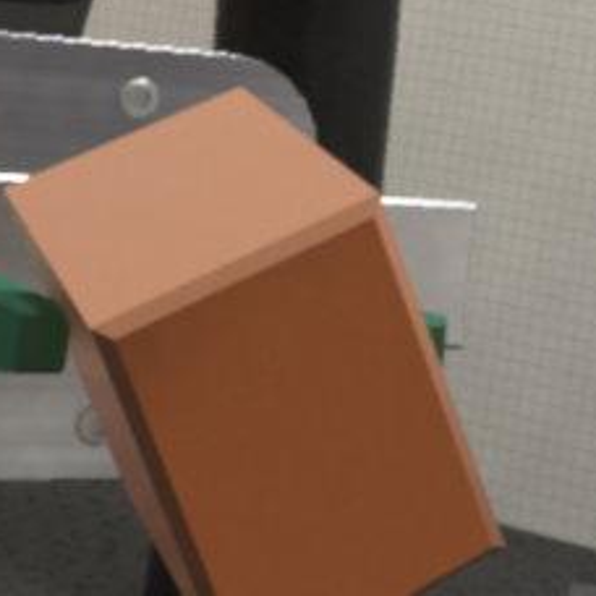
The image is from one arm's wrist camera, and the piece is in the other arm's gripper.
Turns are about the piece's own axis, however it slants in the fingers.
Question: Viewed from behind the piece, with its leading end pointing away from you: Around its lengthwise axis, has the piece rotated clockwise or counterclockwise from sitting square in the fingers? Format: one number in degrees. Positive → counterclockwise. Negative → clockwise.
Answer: -29

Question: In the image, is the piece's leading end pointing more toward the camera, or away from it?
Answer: toward
